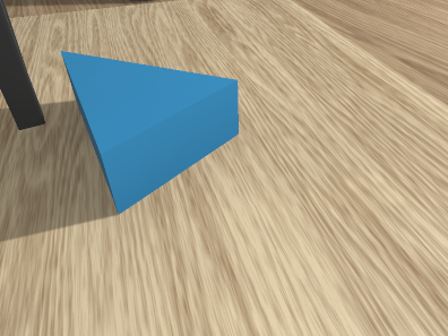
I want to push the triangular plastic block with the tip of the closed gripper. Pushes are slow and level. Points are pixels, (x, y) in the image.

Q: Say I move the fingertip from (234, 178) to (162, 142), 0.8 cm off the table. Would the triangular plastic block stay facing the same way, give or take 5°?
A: Yes
